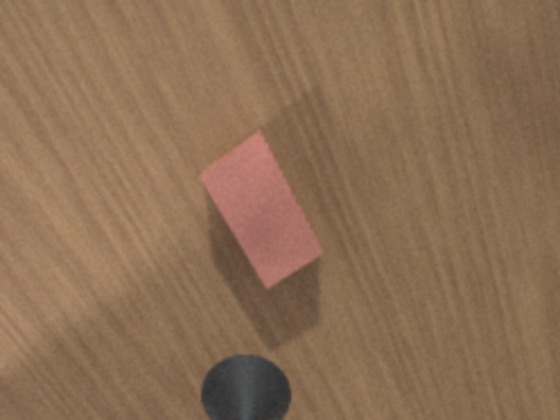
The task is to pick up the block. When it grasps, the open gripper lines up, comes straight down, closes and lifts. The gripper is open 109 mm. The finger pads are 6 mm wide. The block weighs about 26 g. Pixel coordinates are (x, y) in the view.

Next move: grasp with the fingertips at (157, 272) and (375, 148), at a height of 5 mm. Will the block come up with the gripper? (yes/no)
yes
